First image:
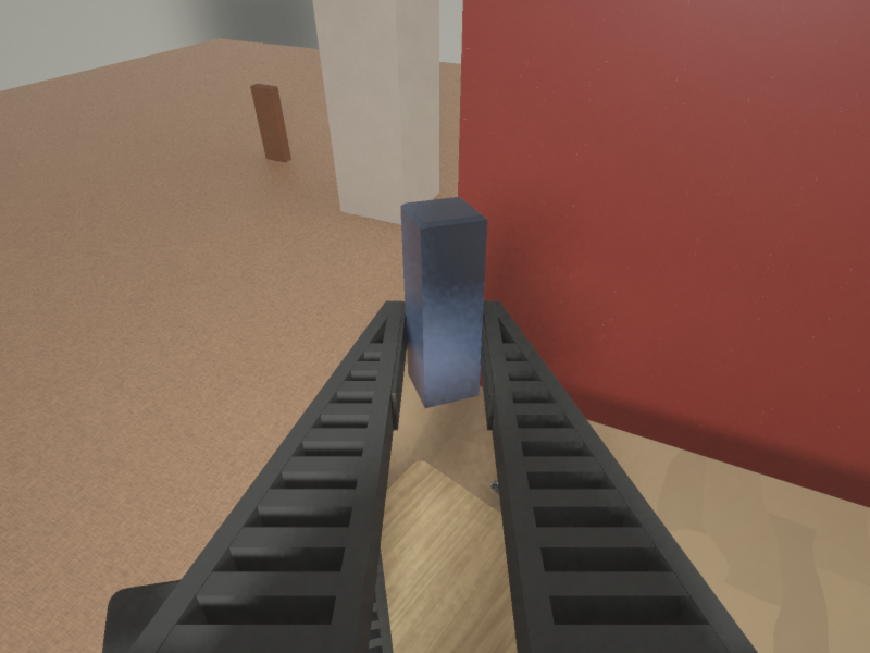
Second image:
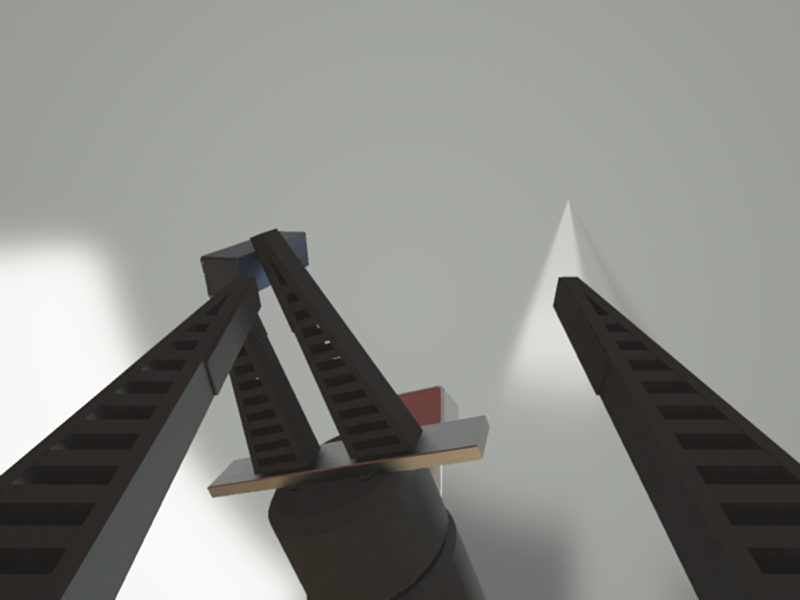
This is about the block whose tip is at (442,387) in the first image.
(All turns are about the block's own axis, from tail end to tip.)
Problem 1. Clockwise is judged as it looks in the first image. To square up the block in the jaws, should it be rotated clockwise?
Yes
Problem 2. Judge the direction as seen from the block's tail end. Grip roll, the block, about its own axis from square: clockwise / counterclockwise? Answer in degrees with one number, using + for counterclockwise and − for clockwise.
20
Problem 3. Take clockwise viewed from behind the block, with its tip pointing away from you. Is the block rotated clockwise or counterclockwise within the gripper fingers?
Counterclockwise
